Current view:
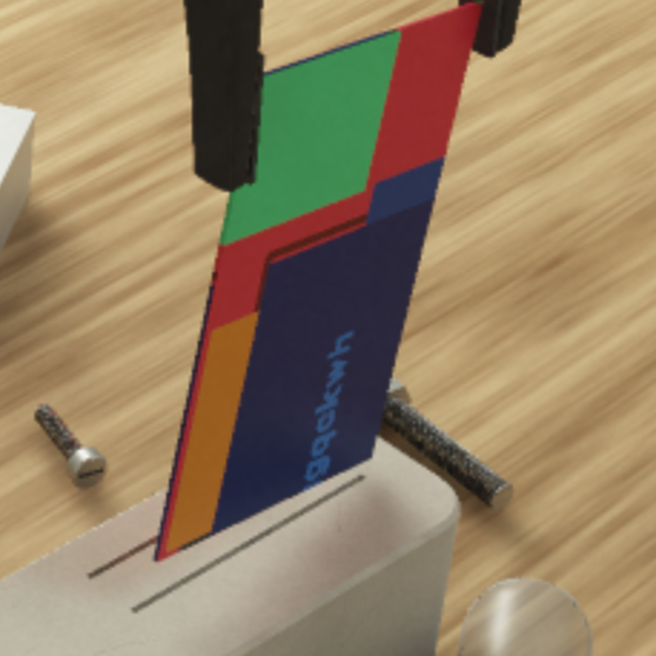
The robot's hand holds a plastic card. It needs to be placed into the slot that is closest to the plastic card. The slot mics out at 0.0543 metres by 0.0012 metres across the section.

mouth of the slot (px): (251, 541)
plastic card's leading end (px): (266, 508)
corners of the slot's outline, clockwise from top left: (134, 606), (356, 476), (361, 480), (139, 610)
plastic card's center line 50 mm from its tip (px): (326, 243)
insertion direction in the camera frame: [-0.03, 0.86, 0.51]
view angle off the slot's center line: 50.0 deg
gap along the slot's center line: 5.0 mm
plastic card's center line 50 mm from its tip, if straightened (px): (299, 256)
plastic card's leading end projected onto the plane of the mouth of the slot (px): (263, 532)
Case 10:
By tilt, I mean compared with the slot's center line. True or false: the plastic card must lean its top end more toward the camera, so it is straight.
True
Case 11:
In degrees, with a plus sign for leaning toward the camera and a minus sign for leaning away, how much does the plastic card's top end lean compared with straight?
-5.9°
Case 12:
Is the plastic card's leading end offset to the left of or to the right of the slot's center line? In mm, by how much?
right, 1.6 mm
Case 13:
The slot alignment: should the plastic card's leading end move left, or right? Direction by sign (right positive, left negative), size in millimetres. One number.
-1.6
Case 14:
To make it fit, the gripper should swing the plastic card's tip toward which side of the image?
Right
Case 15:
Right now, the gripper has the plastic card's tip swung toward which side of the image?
Left
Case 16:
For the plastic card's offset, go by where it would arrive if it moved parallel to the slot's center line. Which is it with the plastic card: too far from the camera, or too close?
Too far from the camera, 2.8 mm.
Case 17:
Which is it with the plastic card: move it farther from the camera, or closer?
Move it closer to the camera, 2.8 mm.
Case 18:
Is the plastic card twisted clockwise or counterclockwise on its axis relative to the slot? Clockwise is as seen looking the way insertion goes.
counterclockwise
